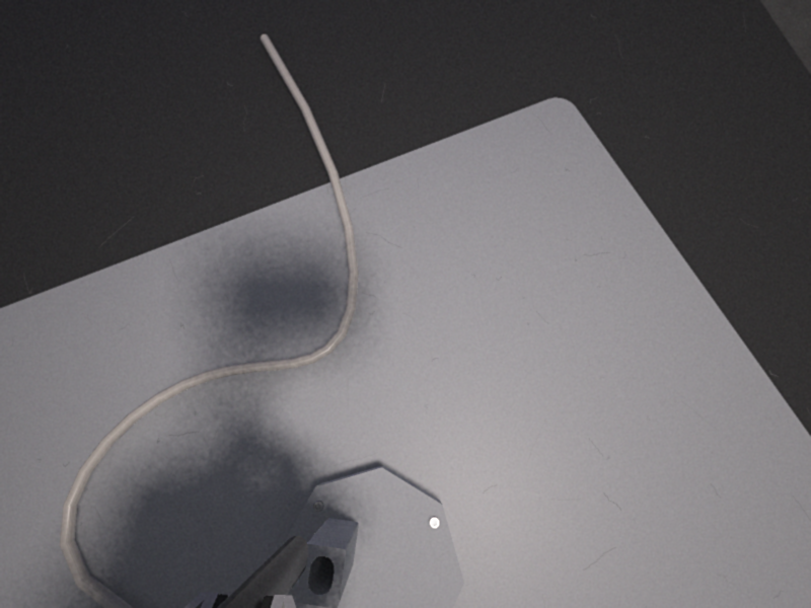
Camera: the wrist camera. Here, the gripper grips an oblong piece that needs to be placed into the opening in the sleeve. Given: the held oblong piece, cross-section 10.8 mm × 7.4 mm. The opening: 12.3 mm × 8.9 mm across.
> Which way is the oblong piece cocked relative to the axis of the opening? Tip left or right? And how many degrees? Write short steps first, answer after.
Tip at [295, 555]
30 mm back along its center line: [263, 593]
If it were straight, that would be at [263, 594]
The difference has a component of 0.1 px right
At about 4.28 px/mm, that's 0.1 / 4.28 = 0.0 mm
Its tail end leans asin(0.0 / 30) = 0° that way
Answer: 0 deg

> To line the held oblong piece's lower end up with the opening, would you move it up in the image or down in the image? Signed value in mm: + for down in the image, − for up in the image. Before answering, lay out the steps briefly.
Tip at [295, 555], opening at [321, 575]
Gap along the axis ≈ 30.2 mm
Pushed straight in, it lands at [316, 531]
Its miss has a component of 44.4 px up in the image
Scale that way ≈ 3.07 px/mm
Offset = 44.4 / 3.07 = 14.5 mm
Answer: 14.5

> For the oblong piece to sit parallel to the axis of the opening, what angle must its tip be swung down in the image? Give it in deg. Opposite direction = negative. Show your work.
Tip at [295, 555]
30 mm back along its center line: [263, 593]
If it were straight, that would be at [263, 594]
The difference has a component of 0.6 px up in the image
At about 5.04 px/mm, that's 0.6 / 5.04 = 0.1 mm
Its tail end leans asin(0.1 / 30) = 0° that way
Answer: 0

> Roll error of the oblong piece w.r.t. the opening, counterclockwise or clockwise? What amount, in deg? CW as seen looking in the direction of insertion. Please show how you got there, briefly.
Across its tip, its midline runs from [285, 555] to [306, 555]
Matched to the opening, that would run from [285, 553] to [306, 556]
So it's rolled about 6° counterclockwise
Answer: 6 deg counterclockwise

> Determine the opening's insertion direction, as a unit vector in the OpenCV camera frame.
[0.01, 0.29, 0.96]

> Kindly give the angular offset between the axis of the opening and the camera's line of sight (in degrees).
19
